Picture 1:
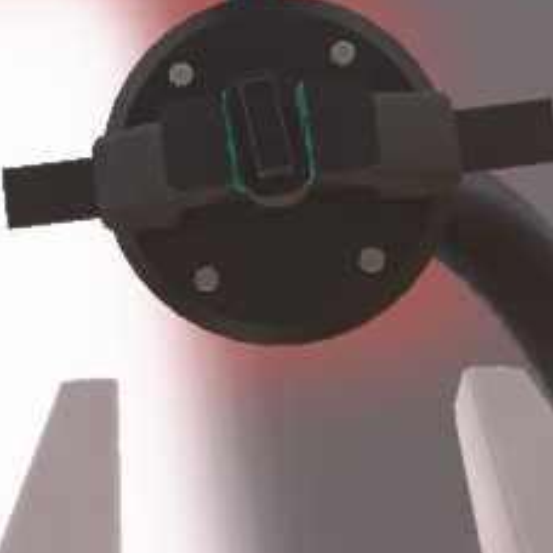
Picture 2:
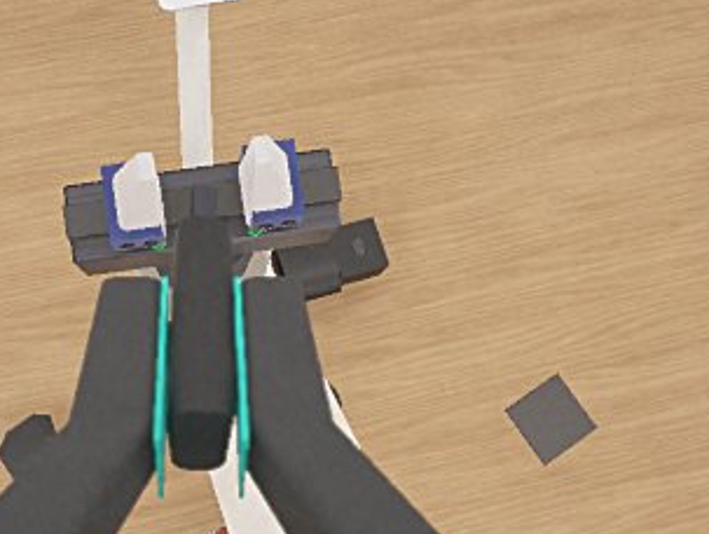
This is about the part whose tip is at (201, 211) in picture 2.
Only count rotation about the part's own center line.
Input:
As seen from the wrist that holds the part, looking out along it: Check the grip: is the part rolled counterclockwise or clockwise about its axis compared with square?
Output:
clockwise
